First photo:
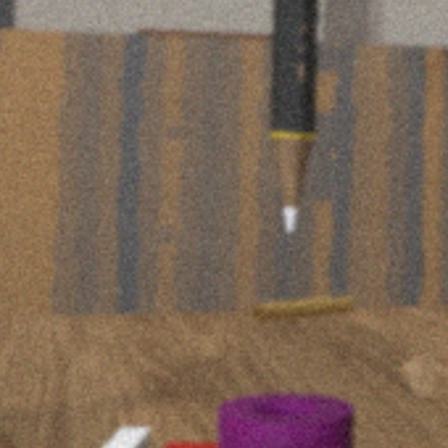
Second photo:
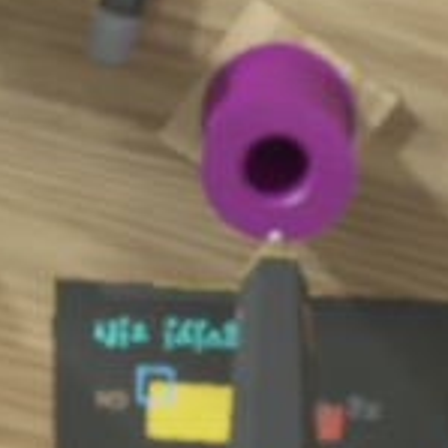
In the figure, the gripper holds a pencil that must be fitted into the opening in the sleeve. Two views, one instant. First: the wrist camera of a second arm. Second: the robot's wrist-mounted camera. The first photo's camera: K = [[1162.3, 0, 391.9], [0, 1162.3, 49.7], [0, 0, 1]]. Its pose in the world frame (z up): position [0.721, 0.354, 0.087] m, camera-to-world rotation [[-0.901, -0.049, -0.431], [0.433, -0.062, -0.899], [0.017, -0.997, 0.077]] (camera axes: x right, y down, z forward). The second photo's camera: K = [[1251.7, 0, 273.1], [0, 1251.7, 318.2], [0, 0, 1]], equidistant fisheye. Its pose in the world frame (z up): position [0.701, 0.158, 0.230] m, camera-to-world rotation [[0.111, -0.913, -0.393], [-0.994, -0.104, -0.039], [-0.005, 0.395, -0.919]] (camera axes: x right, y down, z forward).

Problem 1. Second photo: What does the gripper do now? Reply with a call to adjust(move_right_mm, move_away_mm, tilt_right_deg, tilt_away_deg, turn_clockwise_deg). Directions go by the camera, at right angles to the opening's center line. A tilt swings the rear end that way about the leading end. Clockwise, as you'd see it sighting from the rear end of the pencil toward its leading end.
adjust(0.1, 0.1, 0, 0, 0)
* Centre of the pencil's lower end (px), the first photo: [290, 231]
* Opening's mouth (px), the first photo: [286, 407]
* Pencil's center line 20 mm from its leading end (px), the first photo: [293, 122]
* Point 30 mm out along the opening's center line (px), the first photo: [290, 241]
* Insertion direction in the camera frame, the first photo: [-0.02, 1.00, -0.08]
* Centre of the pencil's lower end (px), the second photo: [275, 235]
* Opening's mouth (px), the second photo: [277, 169]
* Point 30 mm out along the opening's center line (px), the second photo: [276, 231]
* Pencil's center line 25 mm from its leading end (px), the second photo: [274, 306]
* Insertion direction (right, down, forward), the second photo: [0.01, -0.39, 0.92]
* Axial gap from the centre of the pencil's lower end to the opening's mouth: 31.8 mm
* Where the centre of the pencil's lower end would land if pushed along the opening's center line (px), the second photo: [276, 169]
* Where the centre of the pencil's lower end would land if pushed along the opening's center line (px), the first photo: [286, 408]
